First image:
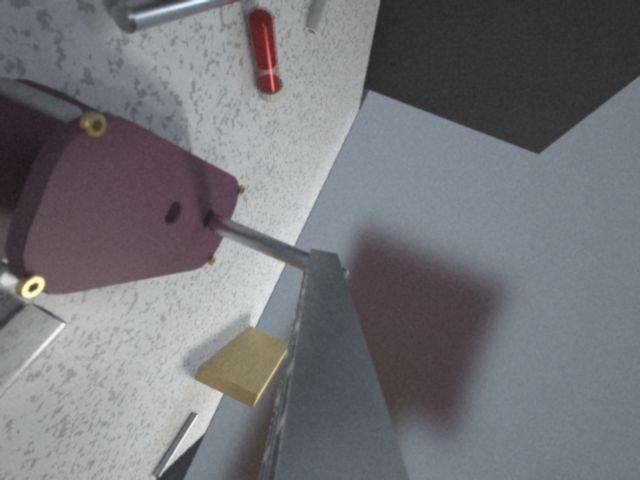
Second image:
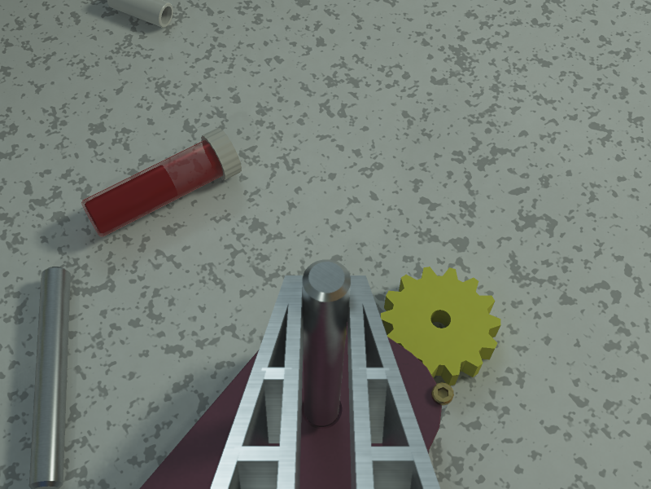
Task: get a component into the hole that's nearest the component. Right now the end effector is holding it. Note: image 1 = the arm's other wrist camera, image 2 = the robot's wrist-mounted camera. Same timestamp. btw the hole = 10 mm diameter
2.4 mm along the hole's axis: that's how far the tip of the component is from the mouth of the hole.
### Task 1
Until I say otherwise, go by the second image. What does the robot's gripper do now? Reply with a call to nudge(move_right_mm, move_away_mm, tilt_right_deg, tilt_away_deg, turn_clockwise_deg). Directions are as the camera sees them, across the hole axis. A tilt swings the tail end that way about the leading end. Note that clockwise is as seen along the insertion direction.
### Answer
nudge(0.1, 1.2, -1, -2, 0)
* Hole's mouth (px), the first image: (209, 218)
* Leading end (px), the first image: (211, 221)
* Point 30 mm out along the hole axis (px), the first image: (260, 241)
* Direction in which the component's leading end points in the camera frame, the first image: [-0.92, -0.39, 0.05]
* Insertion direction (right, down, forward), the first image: [-0.91, -0.39, 0.09]
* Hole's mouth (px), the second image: (321, 408)
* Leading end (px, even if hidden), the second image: (321, 410)
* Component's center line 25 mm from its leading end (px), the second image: (322, 375)
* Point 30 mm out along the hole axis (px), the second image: (321, 370)
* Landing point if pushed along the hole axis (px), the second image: (321, 413)
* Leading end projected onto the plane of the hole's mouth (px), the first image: (207, 219)
